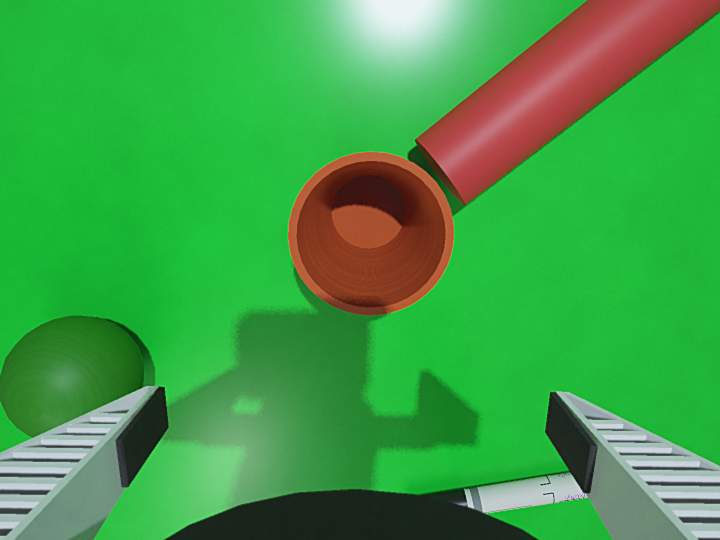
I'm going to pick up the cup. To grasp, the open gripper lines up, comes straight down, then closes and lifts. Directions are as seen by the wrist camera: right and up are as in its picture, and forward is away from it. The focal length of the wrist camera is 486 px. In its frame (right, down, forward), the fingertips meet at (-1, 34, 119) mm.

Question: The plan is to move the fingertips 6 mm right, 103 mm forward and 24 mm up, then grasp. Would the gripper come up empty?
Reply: Yes

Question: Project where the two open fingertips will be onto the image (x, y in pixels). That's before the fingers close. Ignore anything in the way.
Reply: (268, 291) and (472, 293)

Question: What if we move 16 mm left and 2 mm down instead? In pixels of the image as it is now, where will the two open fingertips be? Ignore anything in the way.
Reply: (102, 415) and (481, 420)

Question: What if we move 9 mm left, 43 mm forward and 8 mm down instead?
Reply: (191, 394) and (471, 398)

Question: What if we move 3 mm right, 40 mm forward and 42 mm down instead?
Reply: (224, 499) and (507, 503)

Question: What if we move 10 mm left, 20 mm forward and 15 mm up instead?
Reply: (160, 334) and (485, 338)

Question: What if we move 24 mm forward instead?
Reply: (199, 383) and (515, 388)

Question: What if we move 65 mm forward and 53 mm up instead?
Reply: (235, 217) and (481, 221)
